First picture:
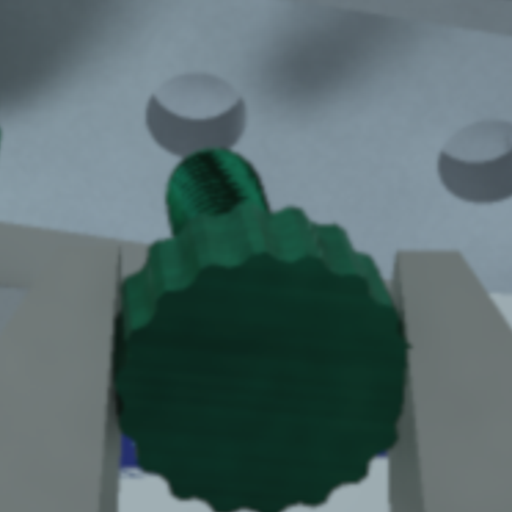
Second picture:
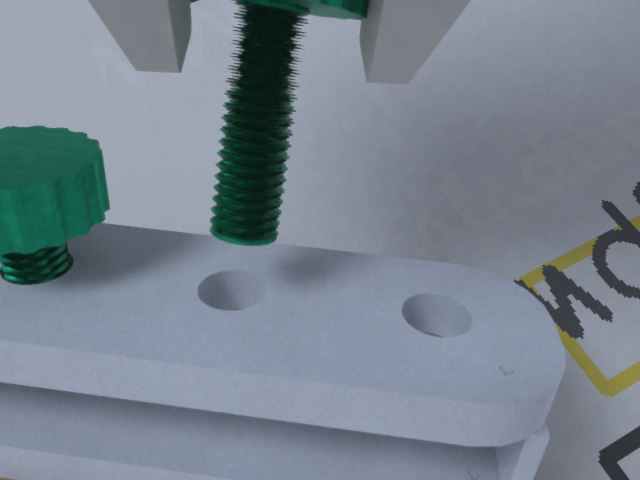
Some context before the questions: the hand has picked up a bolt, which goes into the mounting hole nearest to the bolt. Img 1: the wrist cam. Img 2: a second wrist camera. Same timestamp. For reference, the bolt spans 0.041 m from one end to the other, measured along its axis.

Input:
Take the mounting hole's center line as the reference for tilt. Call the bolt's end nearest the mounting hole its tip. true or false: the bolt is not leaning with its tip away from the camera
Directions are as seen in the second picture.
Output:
true
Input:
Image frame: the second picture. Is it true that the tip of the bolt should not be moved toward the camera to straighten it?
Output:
Yes
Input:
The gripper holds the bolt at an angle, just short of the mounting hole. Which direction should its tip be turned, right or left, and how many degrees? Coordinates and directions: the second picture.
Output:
Right, 7 degrees
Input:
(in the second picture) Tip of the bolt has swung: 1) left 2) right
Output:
1
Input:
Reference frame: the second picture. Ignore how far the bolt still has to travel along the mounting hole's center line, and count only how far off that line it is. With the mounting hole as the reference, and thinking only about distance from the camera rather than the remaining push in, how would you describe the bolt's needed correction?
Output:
Further from the camera
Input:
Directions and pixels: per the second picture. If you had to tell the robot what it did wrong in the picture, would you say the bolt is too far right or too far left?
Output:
I'd say it's too far right.
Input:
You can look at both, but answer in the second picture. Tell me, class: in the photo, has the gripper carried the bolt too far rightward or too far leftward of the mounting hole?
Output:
It has carried it too far rightward.
